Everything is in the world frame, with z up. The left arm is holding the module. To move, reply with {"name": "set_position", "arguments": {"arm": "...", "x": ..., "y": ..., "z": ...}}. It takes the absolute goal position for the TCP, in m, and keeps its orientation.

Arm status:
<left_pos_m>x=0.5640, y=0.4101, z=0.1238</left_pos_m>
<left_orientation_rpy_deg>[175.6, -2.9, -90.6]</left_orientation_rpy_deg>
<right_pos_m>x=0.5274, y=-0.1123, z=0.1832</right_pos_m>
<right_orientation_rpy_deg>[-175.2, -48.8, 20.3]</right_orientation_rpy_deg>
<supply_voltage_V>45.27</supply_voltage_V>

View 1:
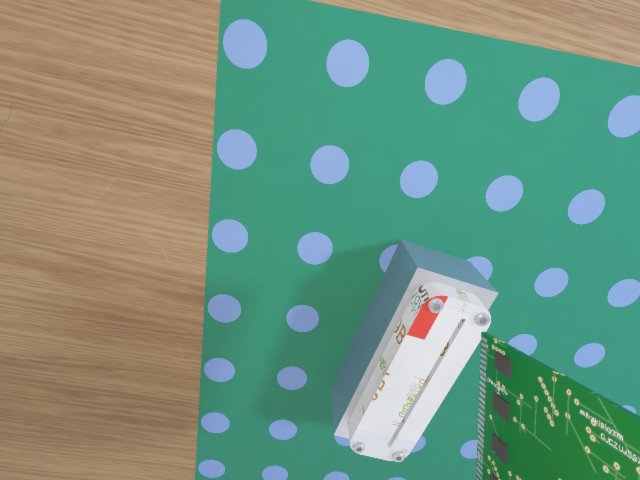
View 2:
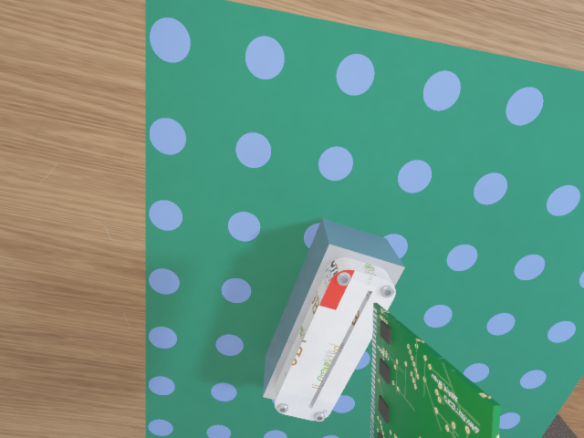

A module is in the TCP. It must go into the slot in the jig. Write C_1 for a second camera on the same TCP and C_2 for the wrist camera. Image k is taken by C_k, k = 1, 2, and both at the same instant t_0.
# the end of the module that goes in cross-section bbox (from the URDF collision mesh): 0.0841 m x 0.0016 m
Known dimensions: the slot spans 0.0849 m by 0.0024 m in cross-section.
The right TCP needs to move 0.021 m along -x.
{"name": "set_position", "arguments": {"arm": "right", "x": 0.5064, "y": -0.1123, "z": 0.1832}}

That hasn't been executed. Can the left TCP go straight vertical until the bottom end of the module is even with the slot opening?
{"name": "set_position", "arguments": {"arm": "left", "x": 0.5640, "y": 0.4101, "z": 0.0818}}
